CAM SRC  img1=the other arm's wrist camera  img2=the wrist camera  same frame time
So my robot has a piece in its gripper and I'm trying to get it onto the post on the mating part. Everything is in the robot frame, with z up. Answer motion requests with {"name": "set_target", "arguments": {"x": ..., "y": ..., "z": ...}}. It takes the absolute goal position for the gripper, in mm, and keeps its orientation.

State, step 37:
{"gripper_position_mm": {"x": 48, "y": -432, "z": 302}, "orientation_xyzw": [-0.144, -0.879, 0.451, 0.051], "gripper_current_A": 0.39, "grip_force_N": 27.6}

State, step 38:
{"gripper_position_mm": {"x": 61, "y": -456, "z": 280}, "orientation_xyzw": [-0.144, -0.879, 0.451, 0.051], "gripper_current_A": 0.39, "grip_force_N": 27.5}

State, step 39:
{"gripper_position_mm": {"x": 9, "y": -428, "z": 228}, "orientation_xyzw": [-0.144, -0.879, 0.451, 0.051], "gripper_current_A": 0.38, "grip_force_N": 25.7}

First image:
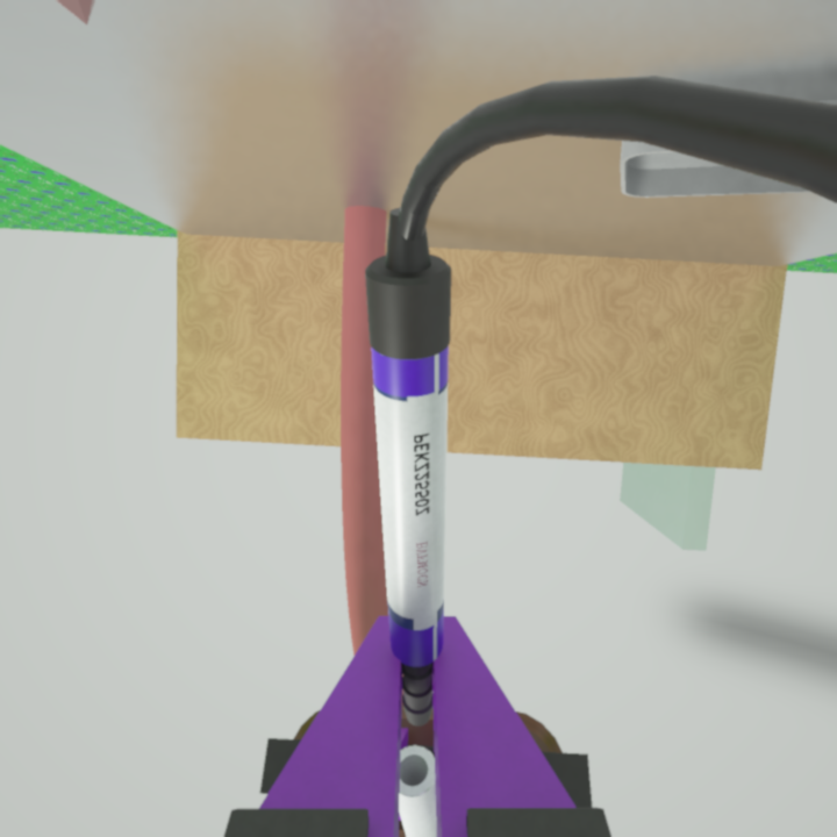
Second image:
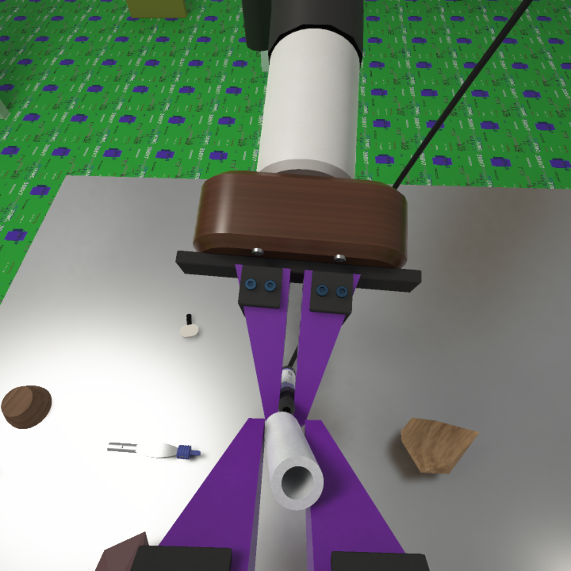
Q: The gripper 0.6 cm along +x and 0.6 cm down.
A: {"name": "set_target", "arguments": {"x": 15, "y": -428, "z": 222}}
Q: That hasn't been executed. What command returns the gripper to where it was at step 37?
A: {"name": "set_target", "arguments": {"x": 48, "y": -432, "z": 302}}
